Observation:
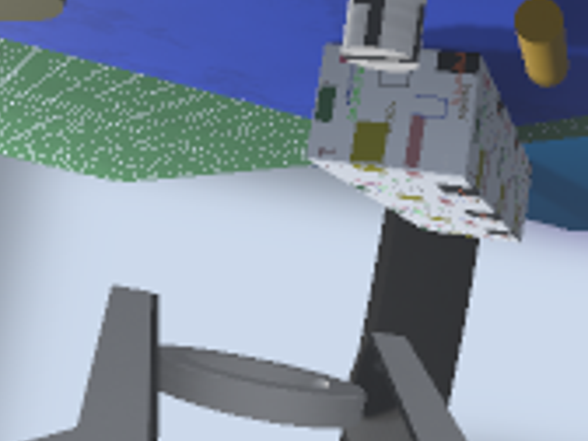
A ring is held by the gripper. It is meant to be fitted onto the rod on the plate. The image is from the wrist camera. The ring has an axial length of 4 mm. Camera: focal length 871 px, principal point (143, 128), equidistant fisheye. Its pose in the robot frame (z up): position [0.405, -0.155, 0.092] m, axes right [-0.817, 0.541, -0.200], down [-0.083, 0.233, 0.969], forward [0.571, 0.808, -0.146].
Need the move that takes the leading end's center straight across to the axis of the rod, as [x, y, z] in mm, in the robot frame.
[-17.1, -20.6, 0.0]
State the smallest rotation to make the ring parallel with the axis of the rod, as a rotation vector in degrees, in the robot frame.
[1, -1, 0]
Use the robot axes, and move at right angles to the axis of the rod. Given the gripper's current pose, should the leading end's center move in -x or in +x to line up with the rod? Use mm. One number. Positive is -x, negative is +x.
17.1
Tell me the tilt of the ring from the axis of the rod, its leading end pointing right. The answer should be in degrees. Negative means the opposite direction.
1
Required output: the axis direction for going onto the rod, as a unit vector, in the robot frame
[0.00, 0.00, -1.00]
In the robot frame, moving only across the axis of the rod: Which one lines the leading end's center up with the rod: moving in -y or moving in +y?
-y
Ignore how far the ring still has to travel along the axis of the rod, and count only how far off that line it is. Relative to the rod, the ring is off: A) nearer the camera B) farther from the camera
B
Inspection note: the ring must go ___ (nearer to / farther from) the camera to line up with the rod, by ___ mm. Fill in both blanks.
Nearer to, 25.7 mm
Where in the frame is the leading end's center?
(258, 369)
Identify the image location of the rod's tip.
(379, 59)
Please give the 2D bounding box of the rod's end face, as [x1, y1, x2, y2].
[341, 47, 418, 71]
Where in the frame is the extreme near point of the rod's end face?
(383, 49)
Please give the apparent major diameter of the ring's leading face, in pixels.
221 px
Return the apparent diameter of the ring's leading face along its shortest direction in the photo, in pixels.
26 px
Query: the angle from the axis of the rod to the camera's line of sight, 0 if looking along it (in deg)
74°
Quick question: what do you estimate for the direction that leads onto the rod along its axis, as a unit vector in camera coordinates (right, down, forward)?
[0.20, -0.97, 0.15]
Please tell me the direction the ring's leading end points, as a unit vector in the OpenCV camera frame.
[0.21, -0.97, 0.13]
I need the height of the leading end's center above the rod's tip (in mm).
37.7 mm
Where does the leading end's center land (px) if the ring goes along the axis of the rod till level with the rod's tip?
(309, 98)
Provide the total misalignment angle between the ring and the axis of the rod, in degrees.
1°
